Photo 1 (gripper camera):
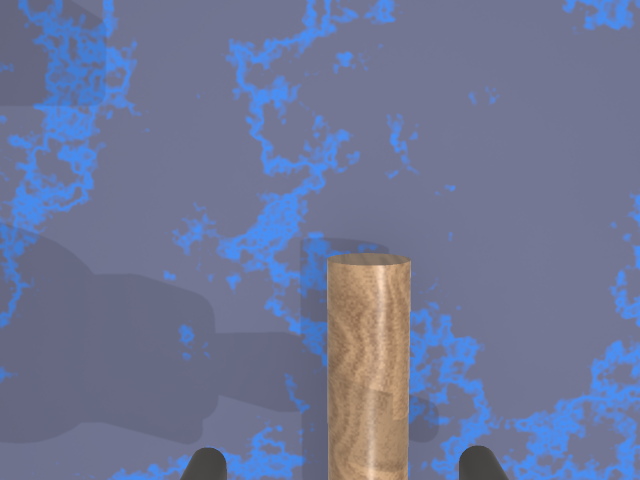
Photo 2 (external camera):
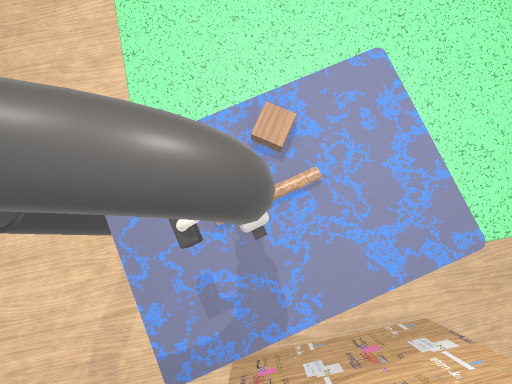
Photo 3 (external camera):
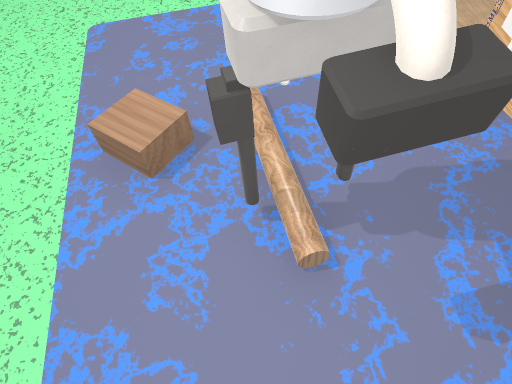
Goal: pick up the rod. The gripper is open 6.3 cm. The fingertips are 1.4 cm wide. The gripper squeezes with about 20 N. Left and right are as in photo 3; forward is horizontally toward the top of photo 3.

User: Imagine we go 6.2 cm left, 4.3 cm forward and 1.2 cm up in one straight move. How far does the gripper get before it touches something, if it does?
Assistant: All the way
